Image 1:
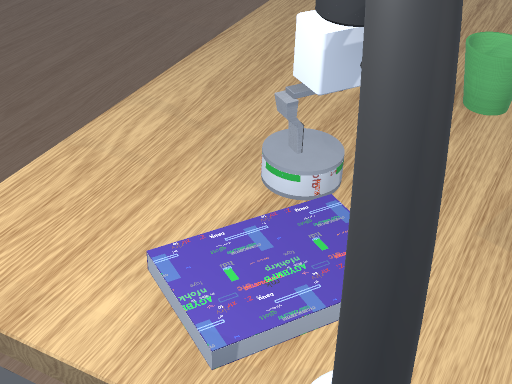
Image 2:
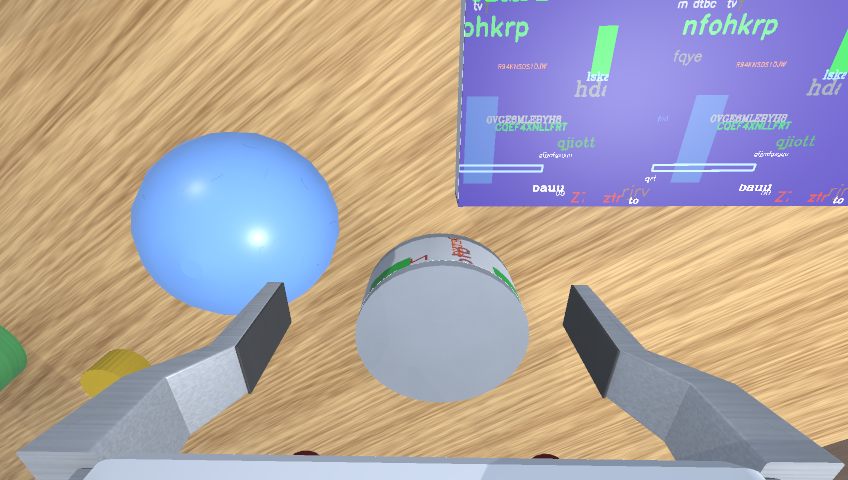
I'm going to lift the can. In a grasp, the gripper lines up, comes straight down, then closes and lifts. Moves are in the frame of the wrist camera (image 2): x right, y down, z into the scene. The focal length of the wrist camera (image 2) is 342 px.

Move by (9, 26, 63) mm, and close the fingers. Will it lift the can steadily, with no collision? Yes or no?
Yes

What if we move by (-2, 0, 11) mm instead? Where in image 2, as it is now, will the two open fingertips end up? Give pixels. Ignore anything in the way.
(293, 297) and (547, 299)
